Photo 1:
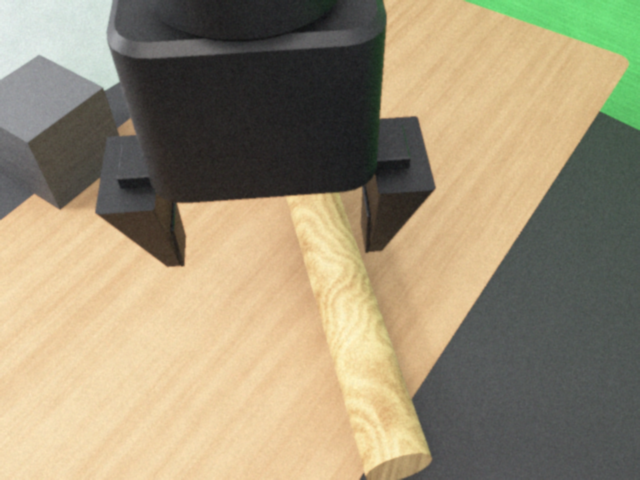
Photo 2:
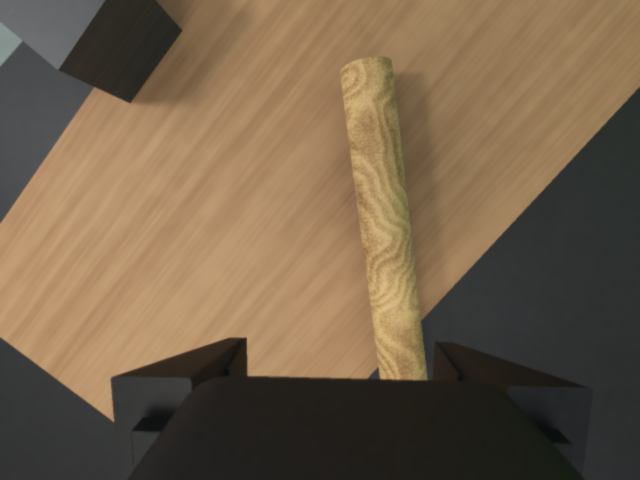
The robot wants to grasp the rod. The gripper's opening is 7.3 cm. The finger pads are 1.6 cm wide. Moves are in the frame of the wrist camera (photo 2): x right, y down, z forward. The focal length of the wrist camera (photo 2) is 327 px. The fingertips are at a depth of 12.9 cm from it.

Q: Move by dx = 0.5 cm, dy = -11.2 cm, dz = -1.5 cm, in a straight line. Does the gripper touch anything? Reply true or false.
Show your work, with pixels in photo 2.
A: Path of the gripper's tip: (339, 358) to (356, 52)
Height above the table: 10.5 cm to 10.5 cm
Nothing is in the way.
Answer: false
